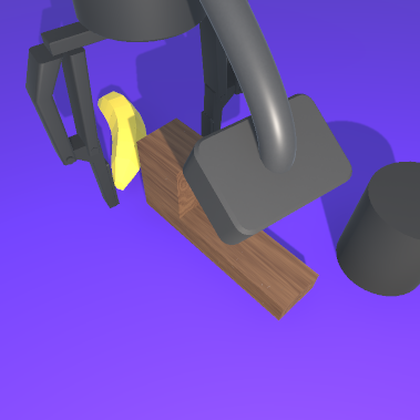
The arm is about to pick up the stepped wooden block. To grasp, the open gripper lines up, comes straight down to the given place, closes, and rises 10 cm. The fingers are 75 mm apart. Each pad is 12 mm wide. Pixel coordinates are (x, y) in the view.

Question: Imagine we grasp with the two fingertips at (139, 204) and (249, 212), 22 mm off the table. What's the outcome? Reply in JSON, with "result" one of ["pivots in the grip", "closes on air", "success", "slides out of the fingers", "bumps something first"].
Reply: {"result": "slides out of the fingers"}
